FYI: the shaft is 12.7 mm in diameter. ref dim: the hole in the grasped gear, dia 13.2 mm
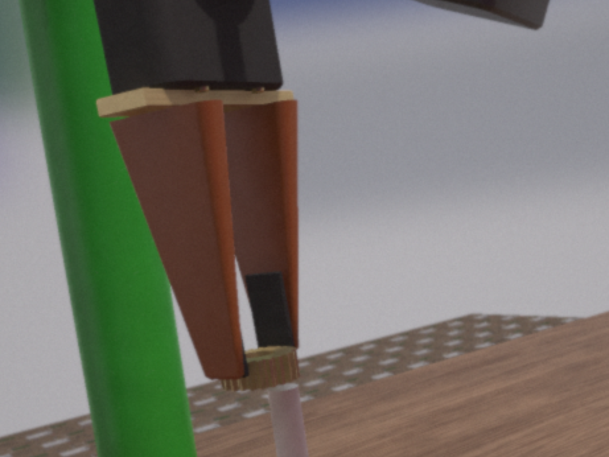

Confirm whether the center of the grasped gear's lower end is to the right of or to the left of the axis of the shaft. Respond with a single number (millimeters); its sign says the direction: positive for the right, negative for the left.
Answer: -8.0

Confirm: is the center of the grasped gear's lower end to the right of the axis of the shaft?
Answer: No

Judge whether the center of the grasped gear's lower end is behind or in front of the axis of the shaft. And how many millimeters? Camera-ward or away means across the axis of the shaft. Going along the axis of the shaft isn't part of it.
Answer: Unclear from this view: probably between 20.0 mm in front and 9.0 mm in front. I'd look again from closer, or from another side.
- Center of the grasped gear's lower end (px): (261, 381)
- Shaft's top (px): (282, 387)
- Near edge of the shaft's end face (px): (283, 390)
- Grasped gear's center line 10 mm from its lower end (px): (257, 356)
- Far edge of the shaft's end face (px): (282, 384)
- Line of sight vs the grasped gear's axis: 79°
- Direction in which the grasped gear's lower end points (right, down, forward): [0.13, 0.98, 0.13]
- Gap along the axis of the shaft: 6.2 mm
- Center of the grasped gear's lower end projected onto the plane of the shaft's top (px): (263, 396)
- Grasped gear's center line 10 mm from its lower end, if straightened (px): (257, 356)
